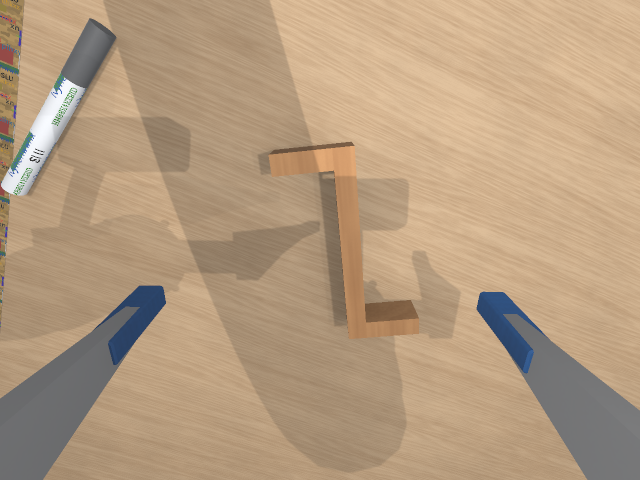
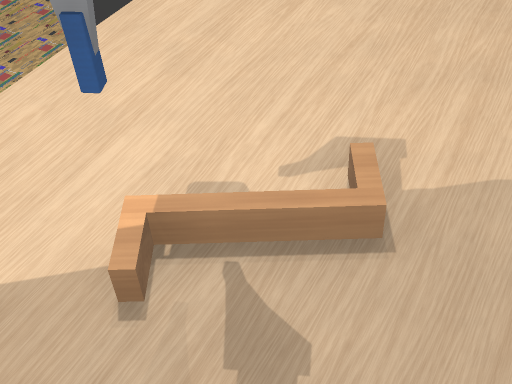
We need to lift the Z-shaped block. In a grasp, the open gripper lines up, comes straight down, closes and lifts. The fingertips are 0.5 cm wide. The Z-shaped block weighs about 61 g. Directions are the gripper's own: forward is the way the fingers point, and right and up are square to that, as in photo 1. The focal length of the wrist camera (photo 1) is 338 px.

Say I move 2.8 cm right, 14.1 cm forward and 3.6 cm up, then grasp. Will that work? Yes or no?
No

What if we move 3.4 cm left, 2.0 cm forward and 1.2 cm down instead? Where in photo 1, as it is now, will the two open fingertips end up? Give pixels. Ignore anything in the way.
[110, 293] and [369, 298]

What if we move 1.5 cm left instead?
[121, 294] and [433, 299]

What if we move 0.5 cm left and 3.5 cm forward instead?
[187, 253] and [431, 257]

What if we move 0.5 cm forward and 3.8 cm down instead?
[185, 372] and [454, 378]
